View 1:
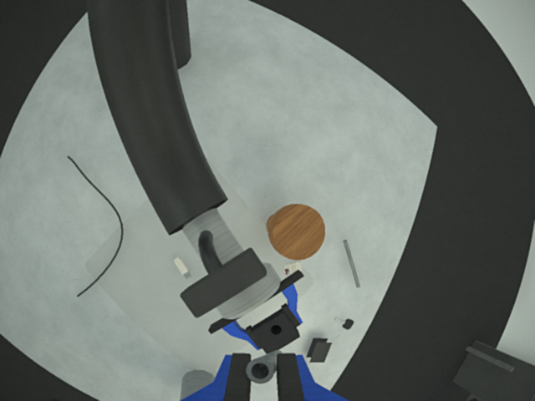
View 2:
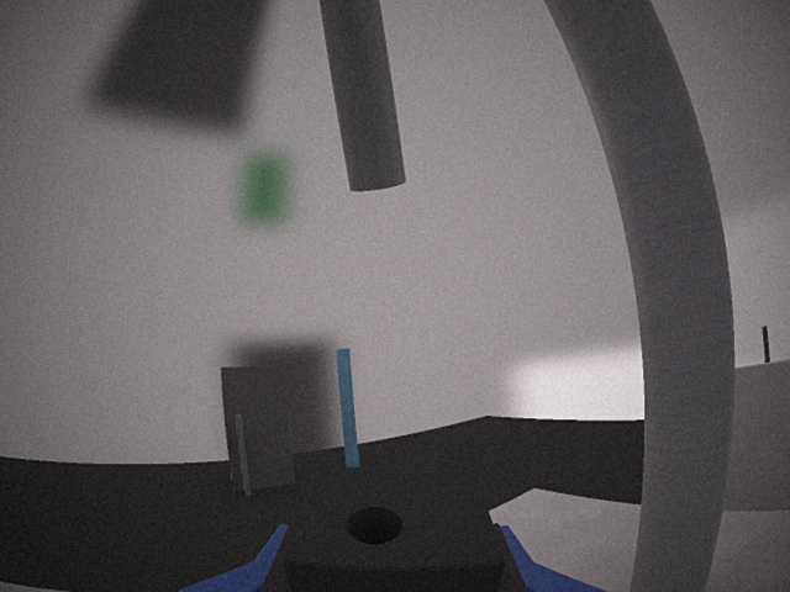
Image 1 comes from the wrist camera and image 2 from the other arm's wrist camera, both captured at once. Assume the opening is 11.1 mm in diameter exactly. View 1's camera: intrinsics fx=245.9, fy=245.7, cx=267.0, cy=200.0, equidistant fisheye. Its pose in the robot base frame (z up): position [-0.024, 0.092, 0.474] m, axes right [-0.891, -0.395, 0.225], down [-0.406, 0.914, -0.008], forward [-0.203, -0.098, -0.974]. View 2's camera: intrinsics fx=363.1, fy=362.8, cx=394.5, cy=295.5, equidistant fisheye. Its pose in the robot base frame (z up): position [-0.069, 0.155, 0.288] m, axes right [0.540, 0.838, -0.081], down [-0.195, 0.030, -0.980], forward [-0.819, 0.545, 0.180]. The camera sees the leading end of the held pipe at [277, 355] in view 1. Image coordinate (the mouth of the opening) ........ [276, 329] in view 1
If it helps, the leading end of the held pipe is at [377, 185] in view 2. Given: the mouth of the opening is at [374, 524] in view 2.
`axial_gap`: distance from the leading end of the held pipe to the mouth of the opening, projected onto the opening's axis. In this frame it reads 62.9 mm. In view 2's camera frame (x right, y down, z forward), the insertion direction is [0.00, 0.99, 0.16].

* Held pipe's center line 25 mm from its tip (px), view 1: [275, 357]
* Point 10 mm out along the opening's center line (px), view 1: [276, 332]
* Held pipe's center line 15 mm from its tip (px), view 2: [363, 92]
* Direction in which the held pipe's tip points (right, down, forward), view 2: [0.14, 0.88, 0.45]
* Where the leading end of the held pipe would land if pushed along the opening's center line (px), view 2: [380, 511]
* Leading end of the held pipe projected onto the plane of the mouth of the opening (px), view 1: [277, 333]
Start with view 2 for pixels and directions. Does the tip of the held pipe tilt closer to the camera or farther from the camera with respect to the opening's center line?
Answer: Farther
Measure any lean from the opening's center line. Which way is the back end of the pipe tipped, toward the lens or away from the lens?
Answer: Toward the lens
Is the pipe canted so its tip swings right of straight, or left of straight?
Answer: Right
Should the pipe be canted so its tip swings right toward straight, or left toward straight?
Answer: Left
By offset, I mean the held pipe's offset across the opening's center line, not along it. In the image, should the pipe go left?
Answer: Yes
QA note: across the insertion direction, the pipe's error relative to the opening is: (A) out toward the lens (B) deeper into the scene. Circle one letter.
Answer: B
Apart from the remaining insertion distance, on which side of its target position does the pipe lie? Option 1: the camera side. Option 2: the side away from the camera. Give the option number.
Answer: 2
